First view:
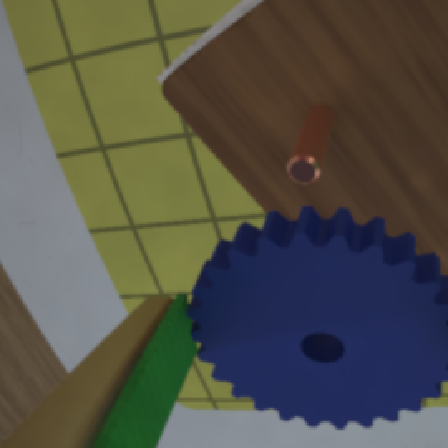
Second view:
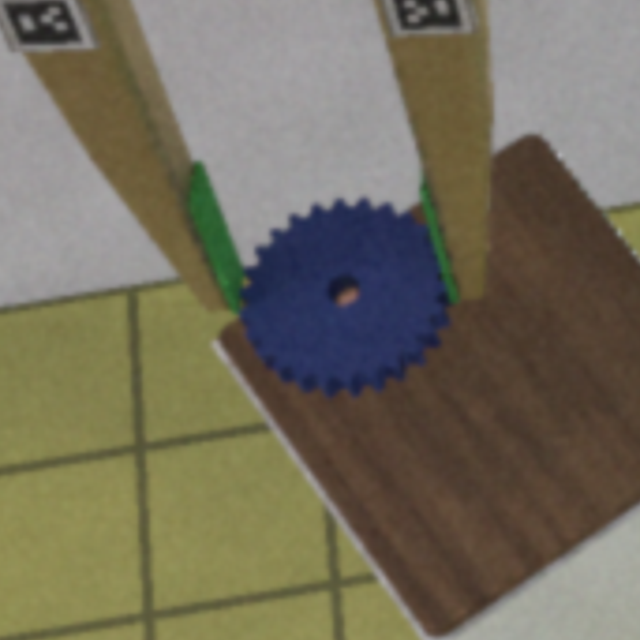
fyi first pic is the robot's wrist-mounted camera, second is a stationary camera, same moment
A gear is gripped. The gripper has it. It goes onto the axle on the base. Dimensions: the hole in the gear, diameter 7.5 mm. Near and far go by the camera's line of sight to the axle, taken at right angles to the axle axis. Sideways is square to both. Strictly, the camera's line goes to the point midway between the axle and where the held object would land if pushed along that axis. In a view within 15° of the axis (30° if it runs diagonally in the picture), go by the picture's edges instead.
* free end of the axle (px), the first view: [302, 171]
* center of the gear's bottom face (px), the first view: [327, 318]
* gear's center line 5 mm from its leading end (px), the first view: [324, 338]
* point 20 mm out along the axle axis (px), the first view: [284, 228]
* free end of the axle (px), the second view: [351, 303]
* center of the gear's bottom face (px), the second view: [351, 303]
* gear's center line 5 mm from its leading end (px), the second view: [345, 293]
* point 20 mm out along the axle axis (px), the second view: [329, 265]
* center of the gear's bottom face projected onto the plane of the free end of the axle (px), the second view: [381, 354]
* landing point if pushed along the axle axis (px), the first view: [342, 229]
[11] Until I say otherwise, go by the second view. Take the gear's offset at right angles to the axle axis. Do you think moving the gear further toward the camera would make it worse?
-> Yes
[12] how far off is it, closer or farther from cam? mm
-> closer, 15.9 mm
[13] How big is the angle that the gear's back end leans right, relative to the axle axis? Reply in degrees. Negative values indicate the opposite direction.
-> 0
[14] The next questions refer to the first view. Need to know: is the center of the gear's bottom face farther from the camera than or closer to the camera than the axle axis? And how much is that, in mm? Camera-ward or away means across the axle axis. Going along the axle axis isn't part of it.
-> farther, 11.6 mm
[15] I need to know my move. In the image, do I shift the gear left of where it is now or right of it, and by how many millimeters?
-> Left of it, 10.9 mm
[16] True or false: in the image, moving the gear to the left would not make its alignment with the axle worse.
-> True
